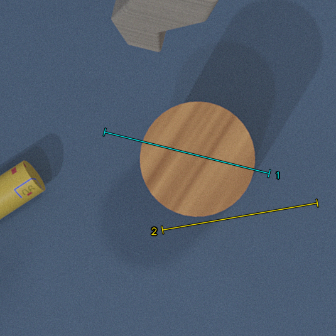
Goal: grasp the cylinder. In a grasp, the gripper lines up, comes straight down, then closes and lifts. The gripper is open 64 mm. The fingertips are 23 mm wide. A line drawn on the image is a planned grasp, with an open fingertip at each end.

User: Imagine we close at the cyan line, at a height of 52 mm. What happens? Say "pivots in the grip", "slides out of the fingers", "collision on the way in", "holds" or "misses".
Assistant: misses
